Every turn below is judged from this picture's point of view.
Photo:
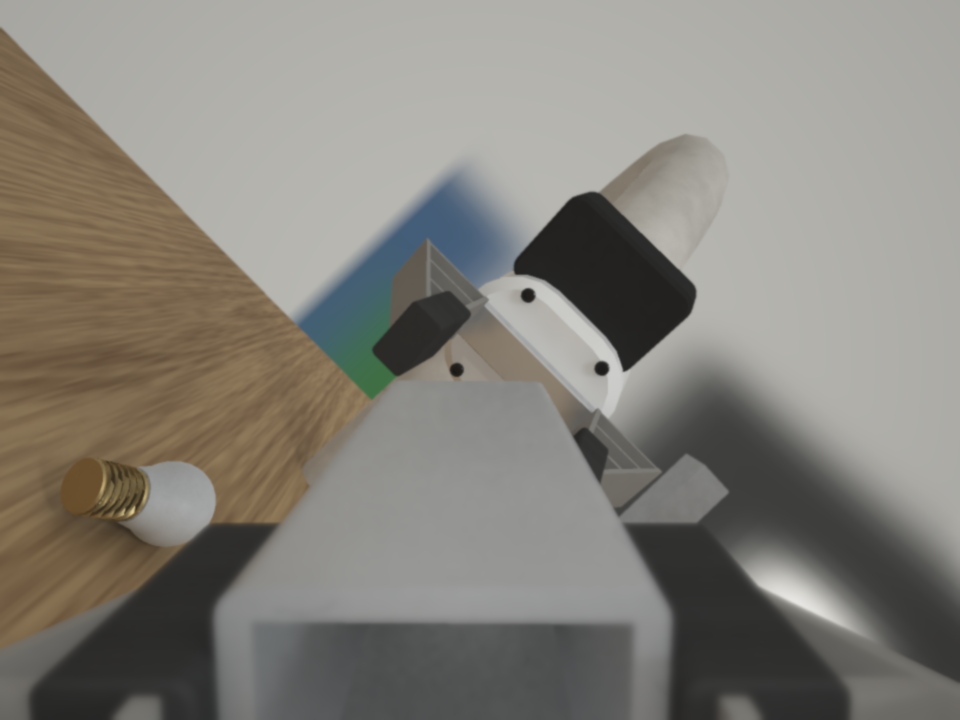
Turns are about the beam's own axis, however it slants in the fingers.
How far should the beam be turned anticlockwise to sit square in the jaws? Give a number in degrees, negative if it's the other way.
0
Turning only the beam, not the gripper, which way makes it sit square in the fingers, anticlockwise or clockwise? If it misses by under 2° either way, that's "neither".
neither
